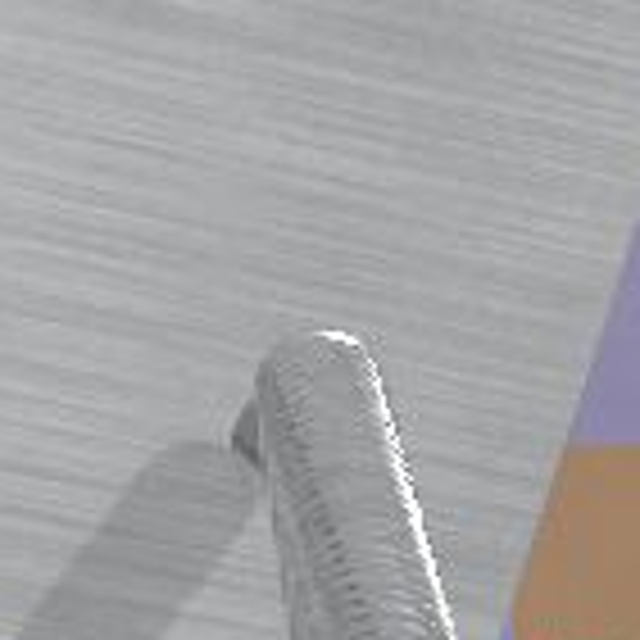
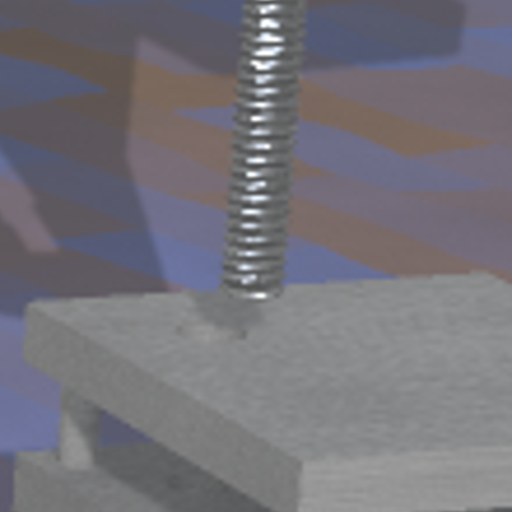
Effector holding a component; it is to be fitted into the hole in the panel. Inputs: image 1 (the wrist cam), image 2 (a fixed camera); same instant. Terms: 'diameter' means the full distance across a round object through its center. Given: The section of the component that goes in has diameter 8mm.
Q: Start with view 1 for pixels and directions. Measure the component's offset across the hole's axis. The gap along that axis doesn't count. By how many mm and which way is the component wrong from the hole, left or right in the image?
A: 1.6 mm right
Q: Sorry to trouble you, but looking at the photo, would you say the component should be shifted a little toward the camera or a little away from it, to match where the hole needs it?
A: away
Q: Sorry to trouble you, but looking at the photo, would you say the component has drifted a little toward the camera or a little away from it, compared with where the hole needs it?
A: toward
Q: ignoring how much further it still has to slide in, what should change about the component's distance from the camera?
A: make it farther
